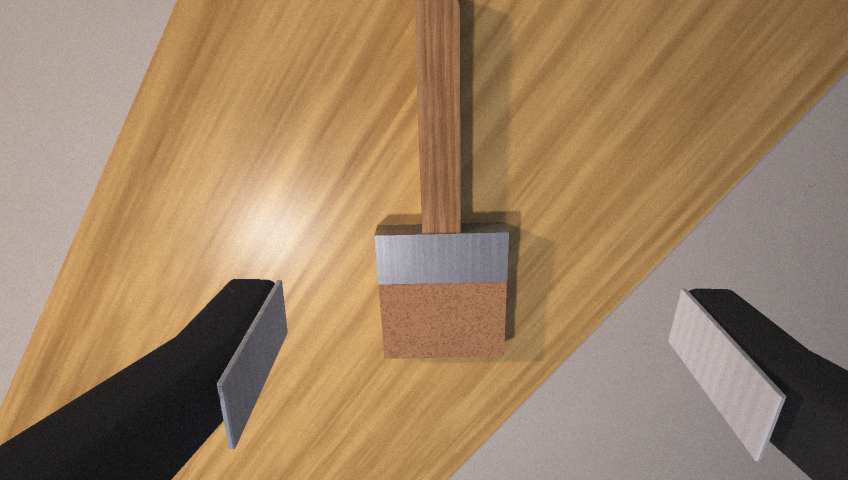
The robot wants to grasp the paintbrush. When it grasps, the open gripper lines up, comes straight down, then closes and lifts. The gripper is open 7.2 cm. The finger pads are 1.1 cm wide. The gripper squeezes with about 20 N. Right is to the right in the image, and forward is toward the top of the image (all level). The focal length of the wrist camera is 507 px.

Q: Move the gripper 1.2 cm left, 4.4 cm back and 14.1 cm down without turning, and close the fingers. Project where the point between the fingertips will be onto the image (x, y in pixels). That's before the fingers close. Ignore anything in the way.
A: (424, 231)

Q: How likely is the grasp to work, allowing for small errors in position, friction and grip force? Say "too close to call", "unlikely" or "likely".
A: unlikely

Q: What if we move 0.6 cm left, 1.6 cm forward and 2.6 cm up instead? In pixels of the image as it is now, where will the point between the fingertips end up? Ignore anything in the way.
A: (458, 311)

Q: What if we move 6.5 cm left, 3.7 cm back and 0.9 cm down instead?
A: (186, 427)

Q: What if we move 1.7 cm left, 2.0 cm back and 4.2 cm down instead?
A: (401, 292)

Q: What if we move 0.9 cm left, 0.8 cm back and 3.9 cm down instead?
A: (432, 258)

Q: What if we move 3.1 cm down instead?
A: (469, 241)

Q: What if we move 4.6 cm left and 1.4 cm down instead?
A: (254, 273)

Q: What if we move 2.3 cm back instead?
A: (474, 407)

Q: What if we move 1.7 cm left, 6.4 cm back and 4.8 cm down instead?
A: (404, 400)
